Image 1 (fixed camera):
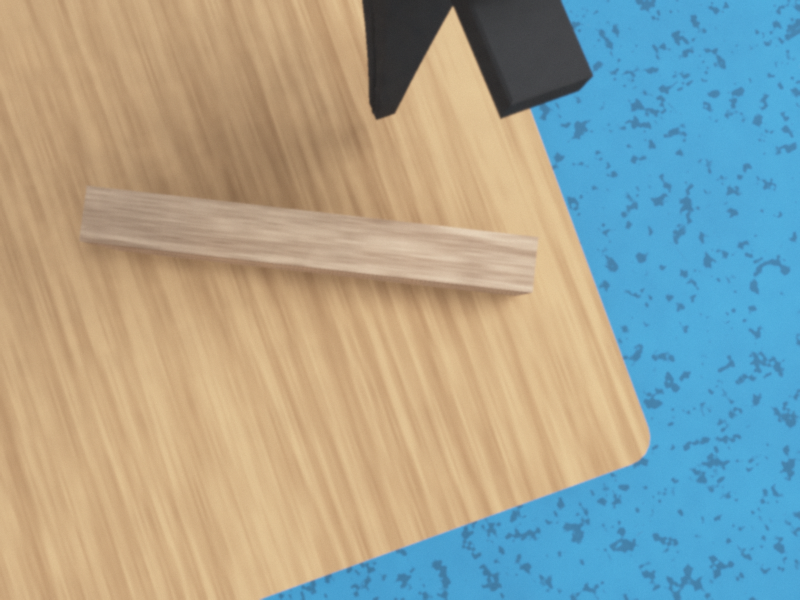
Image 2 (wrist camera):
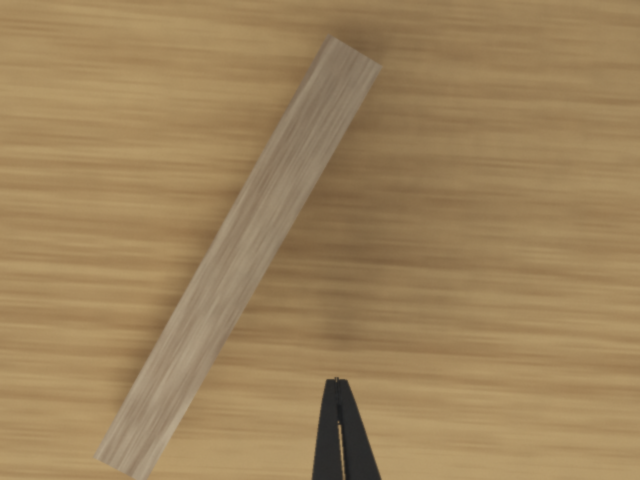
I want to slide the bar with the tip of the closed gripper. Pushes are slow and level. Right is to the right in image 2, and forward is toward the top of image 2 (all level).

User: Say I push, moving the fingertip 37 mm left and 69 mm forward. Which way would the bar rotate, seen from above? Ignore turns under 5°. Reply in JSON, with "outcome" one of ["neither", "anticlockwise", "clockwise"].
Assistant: {"outcome": "anticlockwise"}

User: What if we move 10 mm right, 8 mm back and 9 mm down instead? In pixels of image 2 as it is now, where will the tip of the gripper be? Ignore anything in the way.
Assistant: (363, 397)

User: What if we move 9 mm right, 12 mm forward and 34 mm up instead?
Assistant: (372, 395)

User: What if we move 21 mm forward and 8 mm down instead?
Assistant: (335, 322)

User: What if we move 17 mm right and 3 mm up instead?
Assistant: (387, 390)

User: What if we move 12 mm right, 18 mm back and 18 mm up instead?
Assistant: (376, 462)

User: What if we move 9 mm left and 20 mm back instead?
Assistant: (309, 441)
